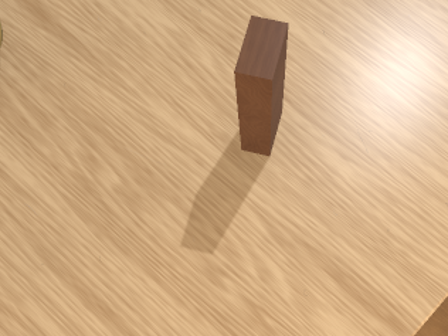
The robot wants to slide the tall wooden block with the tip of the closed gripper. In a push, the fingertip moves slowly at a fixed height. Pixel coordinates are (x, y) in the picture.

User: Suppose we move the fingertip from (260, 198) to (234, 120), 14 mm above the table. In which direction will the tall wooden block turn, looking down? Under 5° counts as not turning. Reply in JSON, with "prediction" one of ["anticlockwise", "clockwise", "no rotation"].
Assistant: {"prediction": "clockwise"}
